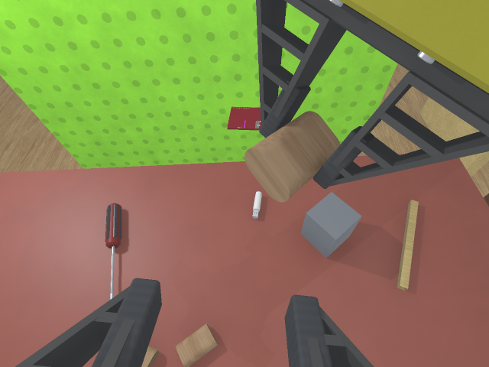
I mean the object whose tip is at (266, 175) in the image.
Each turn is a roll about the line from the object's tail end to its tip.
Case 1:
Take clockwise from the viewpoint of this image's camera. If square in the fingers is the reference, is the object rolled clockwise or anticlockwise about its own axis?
Clockwise
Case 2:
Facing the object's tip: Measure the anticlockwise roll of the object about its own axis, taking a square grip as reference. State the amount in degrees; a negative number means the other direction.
-16
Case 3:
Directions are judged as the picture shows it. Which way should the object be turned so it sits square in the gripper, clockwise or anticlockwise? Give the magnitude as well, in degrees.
Anticlockwise, 16°
